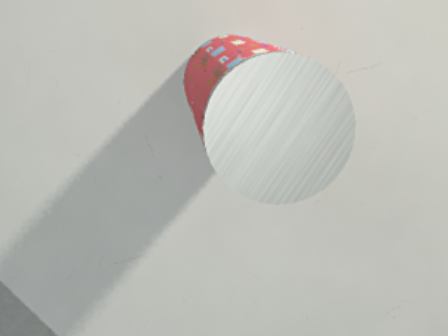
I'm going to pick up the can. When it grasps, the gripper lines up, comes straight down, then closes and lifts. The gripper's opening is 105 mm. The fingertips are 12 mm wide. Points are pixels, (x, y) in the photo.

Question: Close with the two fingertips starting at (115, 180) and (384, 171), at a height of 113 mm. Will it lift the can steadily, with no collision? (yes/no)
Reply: no
